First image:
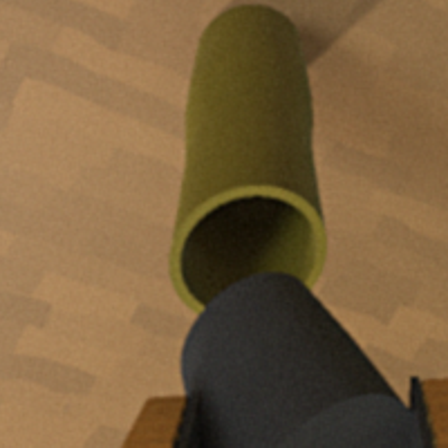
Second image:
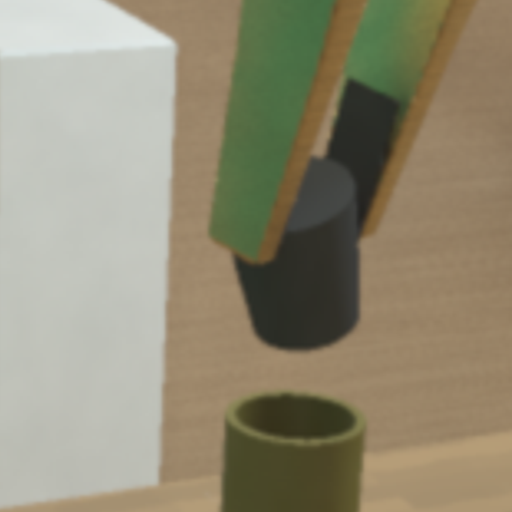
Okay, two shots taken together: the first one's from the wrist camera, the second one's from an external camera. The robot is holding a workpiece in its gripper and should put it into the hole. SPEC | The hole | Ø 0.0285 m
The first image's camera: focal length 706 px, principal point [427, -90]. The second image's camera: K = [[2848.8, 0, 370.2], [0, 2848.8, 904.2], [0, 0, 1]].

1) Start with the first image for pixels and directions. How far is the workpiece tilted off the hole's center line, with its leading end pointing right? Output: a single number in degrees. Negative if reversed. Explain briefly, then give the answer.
Leading end at [250, 337]
20 mm back along its center line: [293, 422]
If it were straight, that would be at [250, 435]
The difference has a component of 44.0 px right
At about 6.68 px/mm, that's 44.0 / 6.68 = 6.6 mm
Its back end leans asin(6.6 / 20) = 19° that way, so its leading end points left
Final answer: -19

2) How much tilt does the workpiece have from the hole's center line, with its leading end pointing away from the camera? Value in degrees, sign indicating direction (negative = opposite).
0

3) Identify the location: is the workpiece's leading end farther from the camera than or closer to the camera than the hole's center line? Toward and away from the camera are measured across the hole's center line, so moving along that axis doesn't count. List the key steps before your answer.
The first image: leading end at [250, 337], hole at [250, 256]
The second image: leading end at [306, 318], hole at [296, 416]
Let g be the gap along the axis, d the offset away from the first image's camera, and s the offset to the right in the first image
s ≈ 0.1 mm
In the first image it looks 13.2 mm out along the axis: 0.59 g + 0.81 d = 13.2
In the second image it looks 22.1 mm out along the axis: 0.93 g + 0.2 d - 0.31 s = 22.1
Solving: g = 24.1 mm, d = -1.2 mm
Final answer: Closer

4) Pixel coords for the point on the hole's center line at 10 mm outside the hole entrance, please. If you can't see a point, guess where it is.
[250, 288]

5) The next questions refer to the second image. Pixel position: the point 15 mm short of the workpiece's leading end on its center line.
[297, 263]

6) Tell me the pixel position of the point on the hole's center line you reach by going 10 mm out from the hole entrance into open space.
[298, 375]

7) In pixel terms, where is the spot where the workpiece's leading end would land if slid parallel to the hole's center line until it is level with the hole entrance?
[299, 417]

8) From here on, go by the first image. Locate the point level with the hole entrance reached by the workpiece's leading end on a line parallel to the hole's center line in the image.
[250, 251]

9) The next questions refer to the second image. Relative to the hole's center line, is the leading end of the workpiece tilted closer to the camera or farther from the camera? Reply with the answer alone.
Farther
